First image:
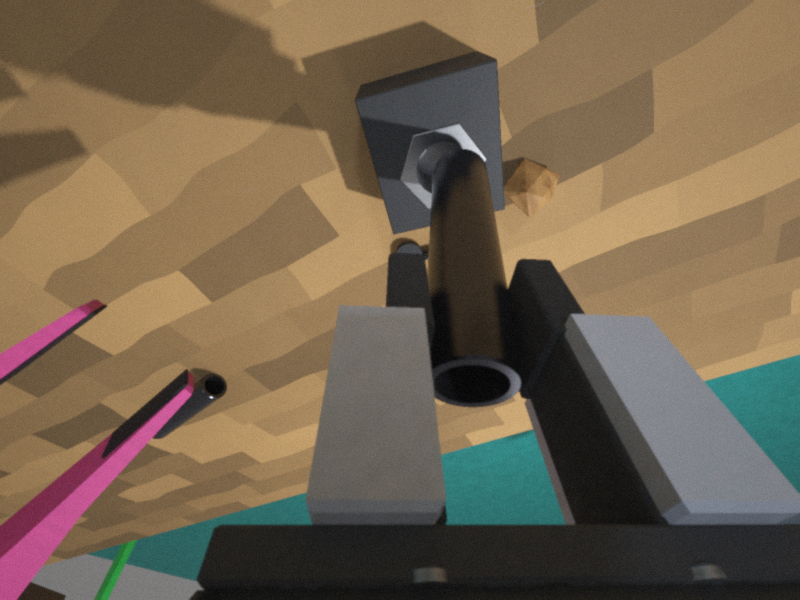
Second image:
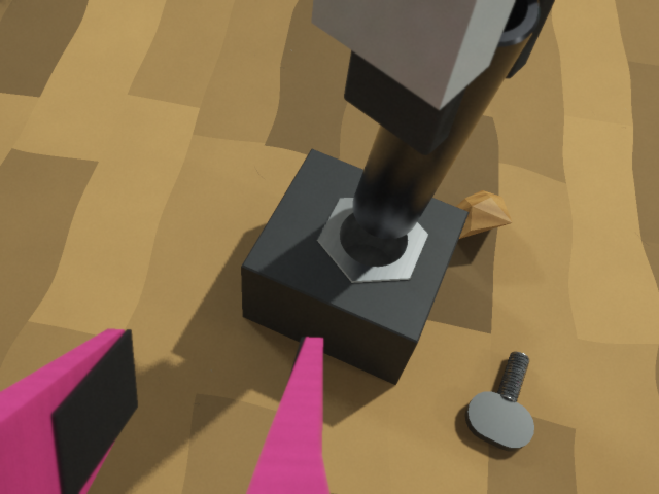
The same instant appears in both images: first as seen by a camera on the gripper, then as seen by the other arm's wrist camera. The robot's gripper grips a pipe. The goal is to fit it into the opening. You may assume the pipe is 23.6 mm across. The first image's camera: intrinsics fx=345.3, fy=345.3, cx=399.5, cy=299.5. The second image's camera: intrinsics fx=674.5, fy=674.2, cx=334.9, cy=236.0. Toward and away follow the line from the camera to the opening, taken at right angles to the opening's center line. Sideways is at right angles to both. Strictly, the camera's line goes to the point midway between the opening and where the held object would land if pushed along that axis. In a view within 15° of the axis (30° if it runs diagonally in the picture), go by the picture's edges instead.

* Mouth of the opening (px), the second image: (373, 236)
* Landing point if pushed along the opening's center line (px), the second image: (381, 224)
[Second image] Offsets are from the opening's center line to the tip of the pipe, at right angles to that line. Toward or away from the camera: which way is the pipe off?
Away from the camera
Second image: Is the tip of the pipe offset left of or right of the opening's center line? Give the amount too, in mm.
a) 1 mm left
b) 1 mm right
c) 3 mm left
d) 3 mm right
b
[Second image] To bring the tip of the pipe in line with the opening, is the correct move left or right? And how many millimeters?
Left, 1 mm
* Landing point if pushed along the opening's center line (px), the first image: (456, 167)
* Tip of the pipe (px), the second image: (386, 207)
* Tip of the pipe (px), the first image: (459, 175)
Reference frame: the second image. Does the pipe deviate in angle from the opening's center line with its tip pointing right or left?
Left
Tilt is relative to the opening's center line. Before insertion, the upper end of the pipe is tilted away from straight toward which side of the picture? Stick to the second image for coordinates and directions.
Right
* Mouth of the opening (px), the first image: (442, 169)
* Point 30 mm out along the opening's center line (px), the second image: (388, 186)
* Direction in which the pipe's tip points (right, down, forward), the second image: [-0.13, 0.38, 0.91]
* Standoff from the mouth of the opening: 11 mm
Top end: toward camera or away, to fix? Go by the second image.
away
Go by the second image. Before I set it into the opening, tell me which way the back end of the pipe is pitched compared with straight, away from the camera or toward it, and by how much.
Toward the camera by 9°
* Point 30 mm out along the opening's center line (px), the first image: (451, 196)
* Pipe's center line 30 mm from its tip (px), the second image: (406, 166)
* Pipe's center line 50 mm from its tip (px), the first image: (463, 246)
